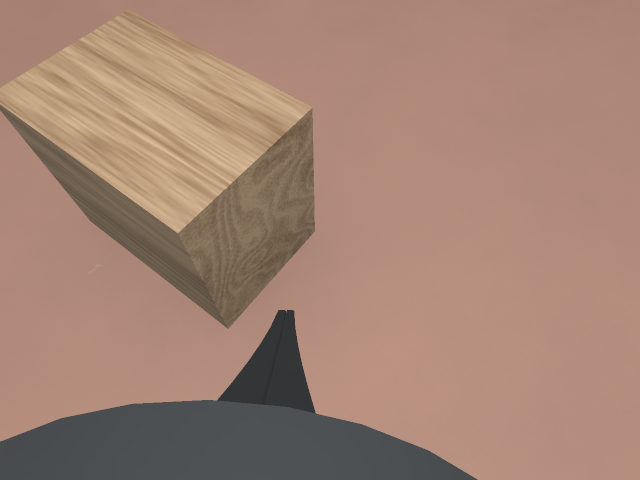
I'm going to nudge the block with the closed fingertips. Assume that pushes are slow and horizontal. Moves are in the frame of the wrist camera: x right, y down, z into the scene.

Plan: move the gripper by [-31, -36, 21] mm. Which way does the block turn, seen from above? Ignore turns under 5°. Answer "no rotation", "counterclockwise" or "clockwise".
no rotation

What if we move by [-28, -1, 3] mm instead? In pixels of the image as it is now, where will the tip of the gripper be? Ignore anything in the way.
[188, 324]

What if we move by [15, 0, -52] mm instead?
[358, 394]

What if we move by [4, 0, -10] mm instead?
[299, 336]
